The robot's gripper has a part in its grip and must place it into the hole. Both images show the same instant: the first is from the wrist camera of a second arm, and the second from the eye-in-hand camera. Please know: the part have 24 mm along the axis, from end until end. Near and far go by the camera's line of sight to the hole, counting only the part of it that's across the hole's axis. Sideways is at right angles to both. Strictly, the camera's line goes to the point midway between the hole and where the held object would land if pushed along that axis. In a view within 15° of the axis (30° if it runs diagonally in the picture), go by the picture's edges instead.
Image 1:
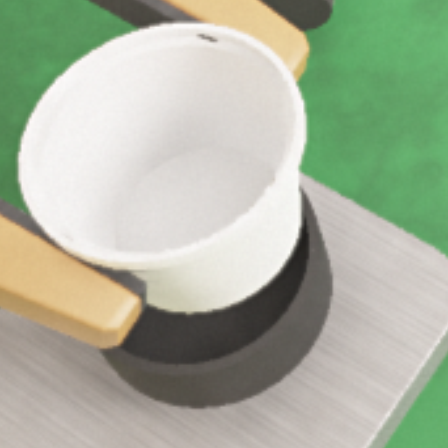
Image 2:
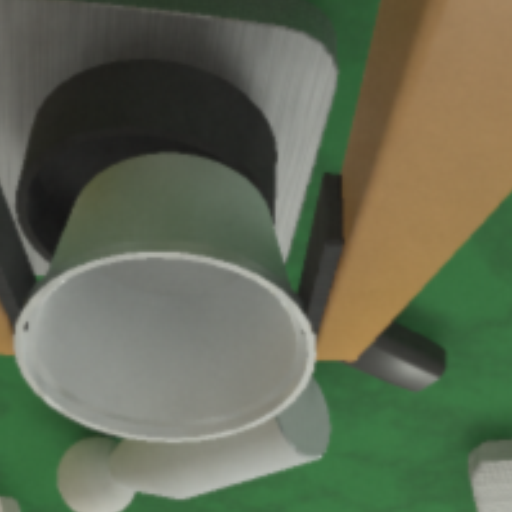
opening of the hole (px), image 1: (193, 253)
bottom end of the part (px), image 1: (205, 225)
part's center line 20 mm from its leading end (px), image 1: (169, 152)
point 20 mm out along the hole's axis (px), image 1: (162, 192)
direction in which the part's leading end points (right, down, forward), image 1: [0.12, 0.58, 0.81]
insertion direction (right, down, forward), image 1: [0.06, 0.51, 0.86]
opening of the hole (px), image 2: (143, 220)
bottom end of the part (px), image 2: (171, 229)
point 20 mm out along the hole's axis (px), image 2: (129, 329)
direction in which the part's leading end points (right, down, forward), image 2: [0.03, -0.84, 0.55]
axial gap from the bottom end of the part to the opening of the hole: 1.6 mm
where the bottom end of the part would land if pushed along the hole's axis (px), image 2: (172, 220)
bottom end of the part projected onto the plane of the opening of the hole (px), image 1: (207, 230)

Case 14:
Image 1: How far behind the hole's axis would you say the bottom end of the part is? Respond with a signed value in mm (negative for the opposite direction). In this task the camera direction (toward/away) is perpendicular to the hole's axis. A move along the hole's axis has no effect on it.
+2.6

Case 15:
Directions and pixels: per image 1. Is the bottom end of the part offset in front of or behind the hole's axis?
behind

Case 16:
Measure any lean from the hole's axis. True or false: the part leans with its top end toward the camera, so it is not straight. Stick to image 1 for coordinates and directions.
False

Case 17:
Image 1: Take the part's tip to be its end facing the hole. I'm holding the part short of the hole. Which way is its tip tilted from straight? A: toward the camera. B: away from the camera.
A

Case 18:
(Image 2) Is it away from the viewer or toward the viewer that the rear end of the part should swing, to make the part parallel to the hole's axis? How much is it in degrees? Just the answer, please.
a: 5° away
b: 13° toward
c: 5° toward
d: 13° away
a
